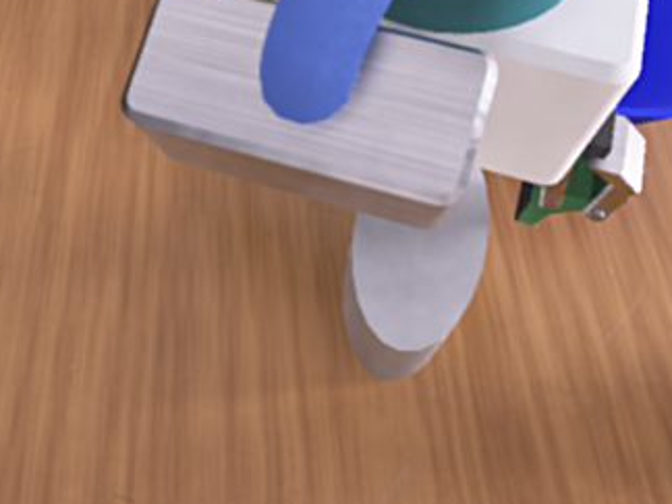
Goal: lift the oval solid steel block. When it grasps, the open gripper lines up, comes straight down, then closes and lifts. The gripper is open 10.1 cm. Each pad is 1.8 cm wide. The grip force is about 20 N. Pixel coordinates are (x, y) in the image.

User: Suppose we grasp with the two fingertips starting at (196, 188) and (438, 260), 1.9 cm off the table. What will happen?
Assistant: A finger hits the oval solid steel block on the way in.
